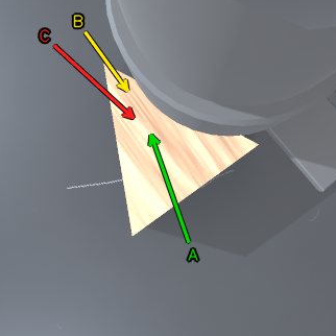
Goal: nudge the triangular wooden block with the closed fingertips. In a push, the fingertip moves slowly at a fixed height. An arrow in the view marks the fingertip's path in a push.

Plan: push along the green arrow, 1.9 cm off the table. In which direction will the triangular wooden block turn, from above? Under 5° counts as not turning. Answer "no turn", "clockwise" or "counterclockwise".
clockwise
